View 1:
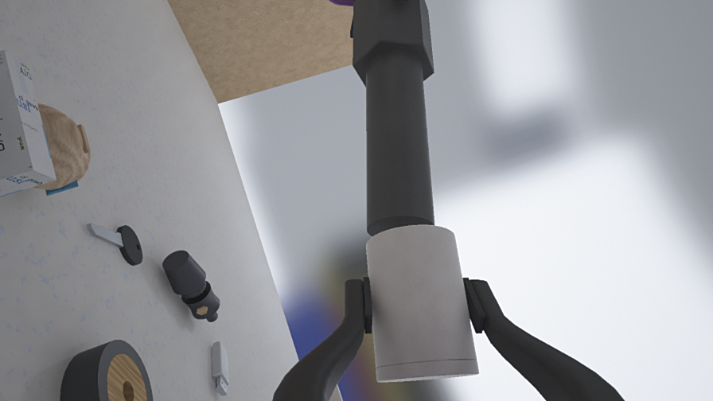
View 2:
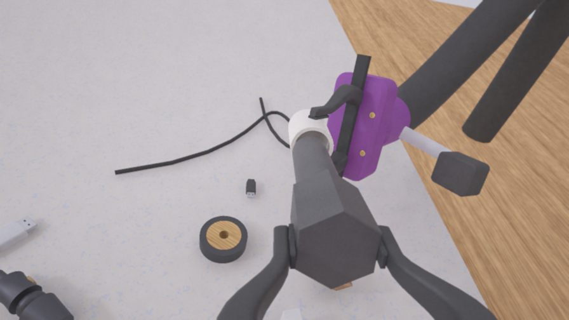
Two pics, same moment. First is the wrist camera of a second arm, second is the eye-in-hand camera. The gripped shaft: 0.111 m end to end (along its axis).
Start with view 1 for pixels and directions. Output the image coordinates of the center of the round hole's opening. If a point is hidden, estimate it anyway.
(410, 241)
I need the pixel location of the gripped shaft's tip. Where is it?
(400, 229)
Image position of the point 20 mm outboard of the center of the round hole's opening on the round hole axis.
(403, 188)
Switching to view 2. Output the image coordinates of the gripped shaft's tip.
(309, 152)
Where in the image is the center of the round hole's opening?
(312, 147)
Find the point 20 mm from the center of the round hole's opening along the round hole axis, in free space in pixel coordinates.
(315, 159)
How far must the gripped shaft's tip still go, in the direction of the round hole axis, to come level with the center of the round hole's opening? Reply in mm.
5 mm
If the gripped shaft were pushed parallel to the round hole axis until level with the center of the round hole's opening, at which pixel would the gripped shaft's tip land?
(308, 150)
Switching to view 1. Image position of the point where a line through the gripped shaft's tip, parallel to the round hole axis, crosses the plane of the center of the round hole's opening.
(402, 243)
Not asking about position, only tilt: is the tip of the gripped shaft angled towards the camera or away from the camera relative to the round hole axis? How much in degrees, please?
Towards, 1.5°
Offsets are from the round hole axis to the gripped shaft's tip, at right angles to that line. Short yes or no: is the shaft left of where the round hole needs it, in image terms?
Yes
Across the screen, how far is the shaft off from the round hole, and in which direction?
3 mm to the left
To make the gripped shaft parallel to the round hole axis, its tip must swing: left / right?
Right
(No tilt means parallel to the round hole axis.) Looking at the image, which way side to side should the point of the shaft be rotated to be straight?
Right
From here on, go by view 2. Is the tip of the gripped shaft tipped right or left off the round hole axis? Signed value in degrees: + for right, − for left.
-1.0
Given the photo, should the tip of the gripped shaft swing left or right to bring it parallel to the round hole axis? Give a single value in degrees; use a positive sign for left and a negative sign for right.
-1.0
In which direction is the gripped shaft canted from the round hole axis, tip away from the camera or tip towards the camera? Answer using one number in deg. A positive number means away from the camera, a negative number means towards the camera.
4.2
